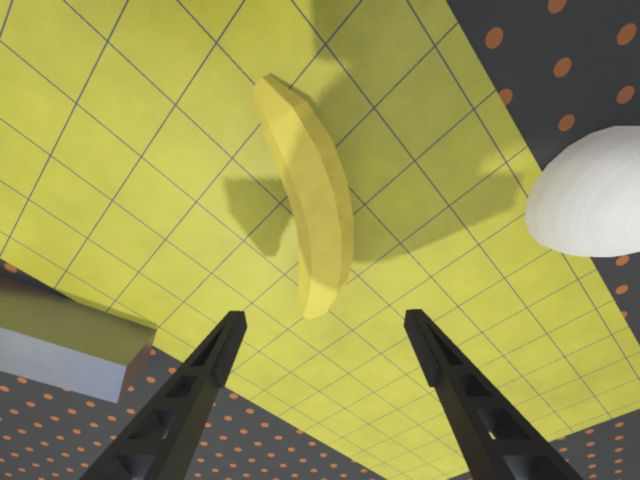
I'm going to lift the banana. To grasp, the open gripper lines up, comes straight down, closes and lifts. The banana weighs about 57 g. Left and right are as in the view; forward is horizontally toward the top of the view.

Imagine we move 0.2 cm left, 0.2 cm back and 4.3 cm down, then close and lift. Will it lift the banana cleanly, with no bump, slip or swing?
Yes.

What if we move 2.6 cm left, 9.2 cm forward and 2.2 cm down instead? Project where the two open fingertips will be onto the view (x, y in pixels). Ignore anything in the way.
(161, 86) and (352, 81)

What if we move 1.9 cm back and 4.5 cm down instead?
(270, 291) and (377, 290)

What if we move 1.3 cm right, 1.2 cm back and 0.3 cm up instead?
(277, 342) and (431, 341)

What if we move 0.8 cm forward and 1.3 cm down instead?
(252, 287) and (398, 286)

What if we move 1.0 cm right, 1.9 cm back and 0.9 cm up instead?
(268, 365) and (425, 364)

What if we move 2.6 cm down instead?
(260, 284) and (389, 283)

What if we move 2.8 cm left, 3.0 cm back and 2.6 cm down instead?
(219, 325) and (335, 324)
